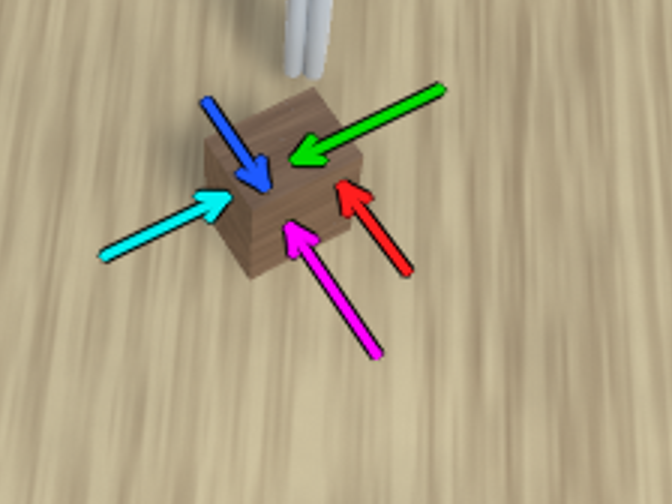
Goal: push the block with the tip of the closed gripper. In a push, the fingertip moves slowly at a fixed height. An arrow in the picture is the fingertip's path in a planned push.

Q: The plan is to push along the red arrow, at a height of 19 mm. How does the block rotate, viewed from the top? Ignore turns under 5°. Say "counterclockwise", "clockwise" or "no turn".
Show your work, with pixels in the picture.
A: The push goes from [407, 271] to [343, 186].
In the picture, it goes mostly up.
The center of mass is at [280, 186]. Projected to the push's height, it's at [280, 192].
The push's line passes right of the center of mass.
Pushing up, right of the center of mass, turns it counterclockwise.
Answer: counterclockwise
